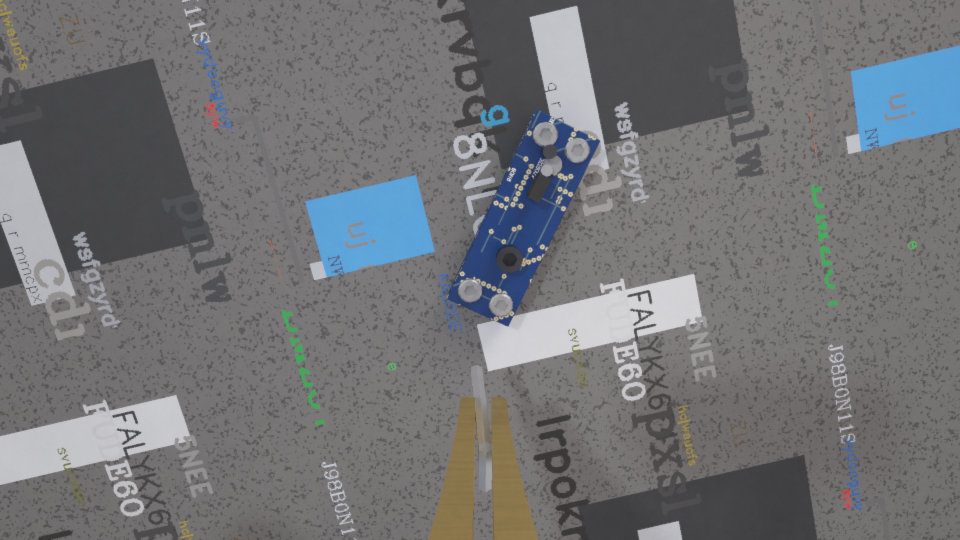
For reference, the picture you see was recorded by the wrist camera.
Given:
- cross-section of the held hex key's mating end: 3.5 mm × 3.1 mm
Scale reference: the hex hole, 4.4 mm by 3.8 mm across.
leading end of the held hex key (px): (476, 369)
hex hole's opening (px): (509, 259)
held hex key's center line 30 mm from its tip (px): (485, 448)
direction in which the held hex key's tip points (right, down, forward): [-0.08, -0.47, 0.88]
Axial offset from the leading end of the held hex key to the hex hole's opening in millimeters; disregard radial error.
Can't tell exactly when looking along the axis: about 6 to 24 mm. A look from the side would help.
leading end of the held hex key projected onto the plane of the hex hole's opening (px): (475, 357)
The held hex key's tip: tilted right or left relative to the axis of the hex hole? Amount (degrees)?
left, 3.2°
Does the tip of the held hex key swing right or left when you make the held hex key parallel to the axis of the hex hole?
right
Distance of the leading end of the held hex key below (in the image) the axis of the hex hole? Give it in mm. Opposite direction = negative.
29
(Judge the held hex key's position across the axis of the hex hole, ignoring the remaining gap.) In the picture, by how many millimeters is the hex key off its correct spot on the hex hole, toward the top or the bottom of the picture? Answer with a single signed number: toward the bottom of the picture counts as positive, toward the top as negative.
+29 mm
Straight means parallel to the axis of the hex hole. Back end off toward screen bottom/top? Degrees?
Toward screen bottom, 18.6°
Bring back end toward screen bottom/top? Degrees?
Toward screen top, 18.6°
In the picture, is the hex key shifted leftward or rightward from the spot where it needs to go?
It's shifted leftward.
